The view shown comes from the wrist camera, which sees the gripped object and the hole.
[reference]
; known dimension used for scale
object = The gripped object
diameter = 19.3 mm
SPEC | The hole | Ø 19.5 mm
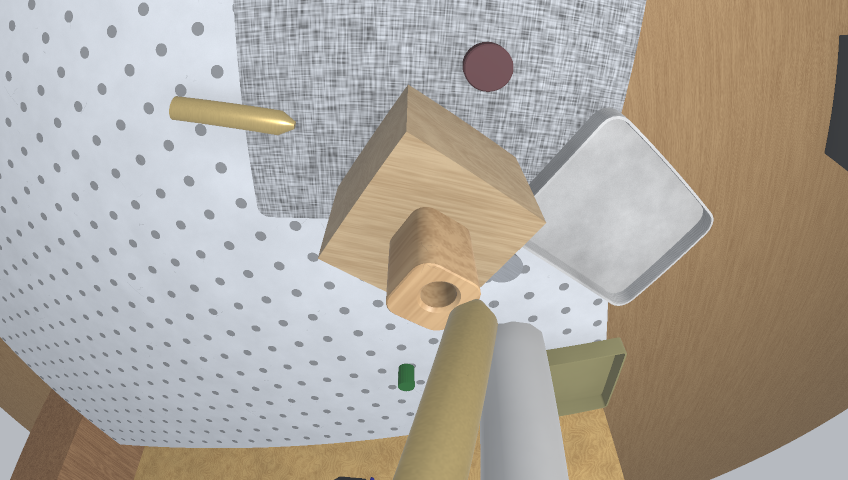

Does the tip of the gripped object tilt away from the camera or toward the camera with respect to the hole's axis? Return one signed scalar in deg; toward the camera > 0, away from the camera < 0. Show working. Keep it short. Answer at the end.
If it were straight, the gripped object would be seen about 47° from end-on
It's seen about 38° from end-on
Its tail end leans 47 - 38 = 9° toward the camera, so its tip points away from the camera
Answer: -9
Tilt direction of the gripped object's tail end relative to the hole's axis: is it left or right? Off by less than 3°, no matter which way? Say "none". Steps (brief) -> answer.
Tip at [477, 305]
50 mm back along its center line: [453, 399]
If it were straight, that would be at [493, 413]
The difference has a component of 39.2 px left
At about 3.13 px/mm, that's 39.2 / 3.13 = 12.5 mm
Its tail end leans asin(12.5 / 50) = 14° that way, so its tip points right
Answer: left
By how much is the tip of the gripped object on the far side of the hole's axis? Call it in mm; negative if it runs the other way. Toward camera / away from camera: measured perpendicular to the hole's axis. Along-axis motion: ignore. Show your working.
Tip at [477, 305], hole at [438, 297]
Gap along the axis ≈ 39.7 mm
Pushed straight in, it lands at [467, 245]
Its miss has a component of 48.8 px toward the camera
Scale that way ≈ 1.49 px/mm
Offset = 48.8 / 1.49 = 32.8 mm
Answer: -32.8
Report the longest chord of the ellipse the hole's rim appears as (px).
37 px
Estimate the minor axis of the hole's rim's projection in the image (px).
26 px
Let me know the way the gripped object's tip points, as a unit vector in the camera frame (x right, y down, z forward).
[0.25, -0.47, 0.85]
